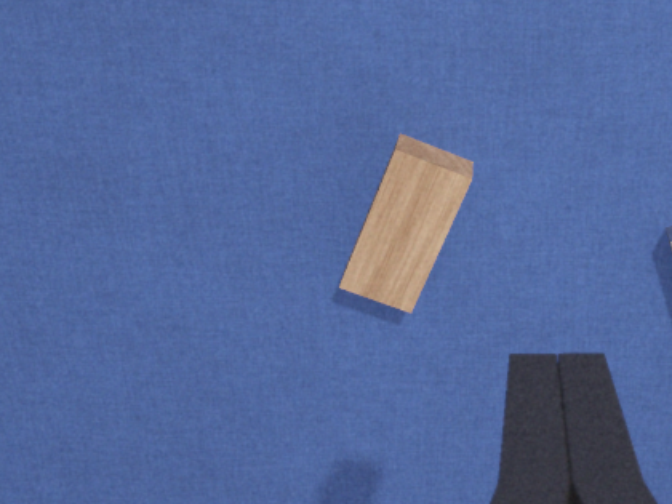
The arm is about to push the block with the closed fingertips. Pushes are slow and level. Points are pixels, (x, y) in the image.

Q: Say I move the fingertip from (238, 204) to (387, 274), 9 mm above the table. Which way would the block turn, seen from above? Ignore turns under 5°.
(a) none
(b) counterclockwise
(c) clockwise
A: b
